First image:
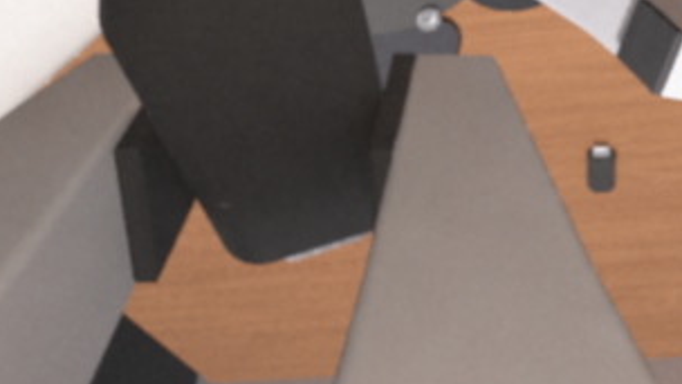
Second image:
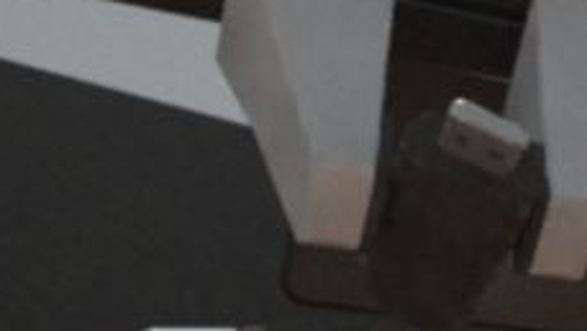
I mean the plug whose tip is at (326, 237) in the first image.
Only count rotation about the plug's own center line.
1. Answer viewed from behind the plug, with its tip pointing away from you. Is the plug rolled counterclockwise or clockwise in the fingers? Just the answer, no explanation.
Counterclockwise
